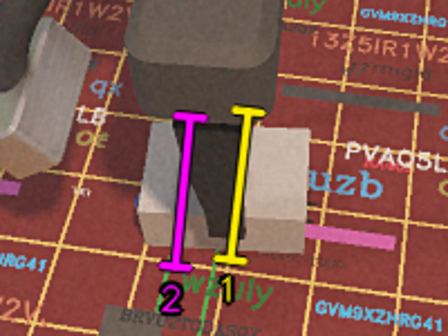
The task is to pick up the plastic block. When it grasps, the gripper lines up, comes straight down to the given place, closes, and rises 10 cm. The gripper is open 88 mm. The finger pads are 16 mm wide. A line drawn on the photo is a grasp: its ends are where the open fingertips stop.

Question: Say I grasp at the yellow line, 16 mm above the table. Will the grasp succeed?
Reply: Yes
